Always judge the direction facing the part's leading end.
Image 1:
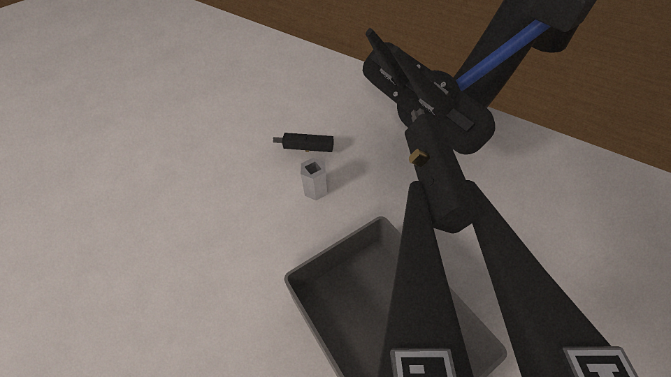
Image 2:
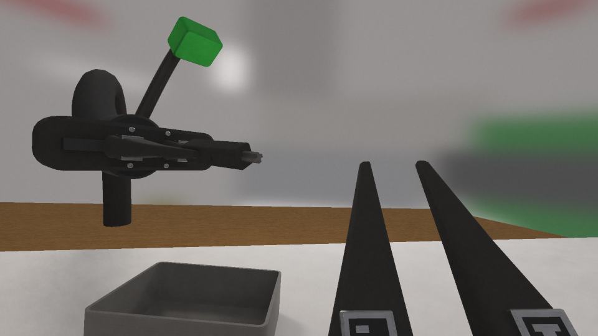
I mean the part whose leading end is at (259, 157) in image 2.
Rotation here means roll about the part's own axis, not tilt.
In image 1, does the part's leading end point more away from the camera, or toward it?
Away
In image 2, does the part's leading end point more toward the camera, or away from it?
Toward
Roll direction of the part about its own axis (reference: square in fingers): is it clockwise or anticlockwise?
Anticlockwise
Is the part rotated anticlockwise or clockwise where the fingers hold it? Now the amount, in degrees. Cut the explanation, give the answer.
Anticlockwise, 30 degrees
